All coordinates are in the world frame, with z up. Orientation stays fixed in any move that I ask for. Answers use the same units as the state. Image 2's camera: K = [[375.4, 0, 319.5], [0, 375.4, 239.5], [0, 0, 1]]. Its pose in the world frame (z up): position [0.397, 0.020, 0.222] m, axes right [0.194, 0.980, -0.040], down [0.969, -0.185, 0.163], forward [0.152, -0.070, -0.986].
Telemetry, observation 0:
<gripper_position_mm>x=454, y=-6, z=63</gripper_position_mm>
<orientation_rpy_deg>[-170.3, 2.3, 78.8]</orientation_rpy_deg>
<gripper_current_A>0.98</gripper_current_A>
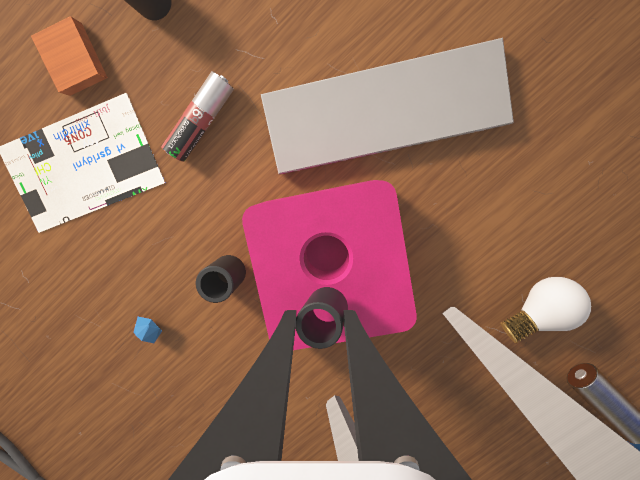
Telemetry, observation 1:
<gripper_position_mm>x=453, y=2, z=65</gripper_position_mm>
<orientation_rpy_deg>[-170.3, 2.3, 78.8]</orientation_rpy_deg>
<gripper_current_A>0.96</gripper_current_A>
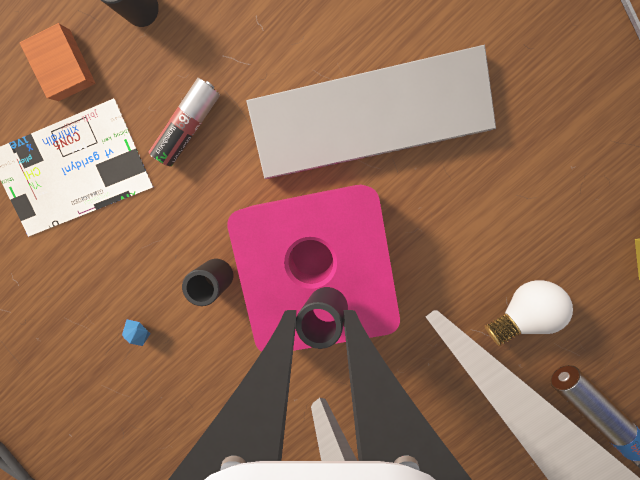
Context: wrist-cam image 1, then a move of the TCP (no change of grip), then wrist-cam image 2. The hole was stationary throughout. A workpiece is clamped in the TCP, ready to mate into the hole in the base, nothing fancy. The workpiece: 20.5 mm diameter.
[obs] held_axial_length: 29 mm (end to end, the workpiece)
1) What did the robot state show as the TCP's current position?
x=453, y=2, z=65
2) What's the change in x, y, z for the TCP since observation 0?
x=-1, y=8, z=2
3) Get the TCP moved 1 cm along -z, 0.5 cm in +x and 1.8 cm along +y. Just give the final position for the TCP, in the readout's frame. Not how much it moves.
x=458, y=20, z=55
